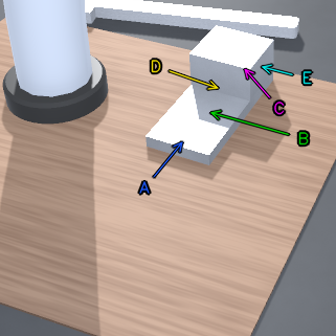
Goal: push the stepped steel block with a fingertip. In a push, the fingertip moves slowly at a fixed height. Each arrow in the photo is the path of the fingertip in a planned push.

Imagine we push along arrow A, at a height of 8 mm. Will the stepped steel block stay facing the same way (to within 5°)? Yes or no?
Yes
